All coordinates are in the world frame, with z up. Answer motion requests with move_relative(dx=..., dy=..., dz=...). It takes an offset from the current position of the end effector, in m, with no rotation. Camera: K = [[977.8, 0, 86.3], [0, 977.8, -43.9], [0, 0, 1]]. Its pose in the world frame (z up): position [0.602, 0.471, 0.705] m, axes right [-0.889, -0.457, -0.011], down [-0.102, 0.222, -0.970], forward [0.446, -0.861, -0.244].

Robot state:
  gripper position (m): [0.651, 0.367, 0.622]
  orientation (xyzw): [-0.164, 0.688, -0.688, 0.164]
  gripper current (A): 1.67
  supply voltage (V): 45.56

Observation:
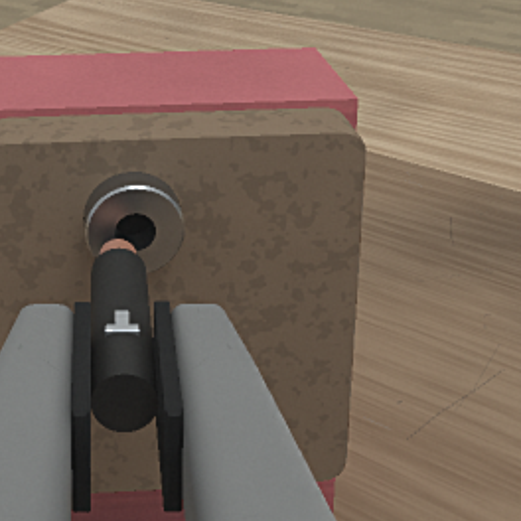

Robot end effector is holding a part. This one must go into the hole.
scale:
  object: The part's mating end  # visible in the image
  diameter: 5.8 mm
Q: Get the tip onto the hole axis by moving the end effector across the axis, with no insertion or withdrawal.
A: move_relative(dx=-0.003, dy=-0.002, dz=0.002)
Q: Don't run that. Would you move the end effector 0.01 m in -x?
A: move_relative(dx=-0.010, dy=0.000, dz=0.000)
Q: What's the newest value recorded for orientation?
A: [-0.164, 0.688, -0.688, 0.164]
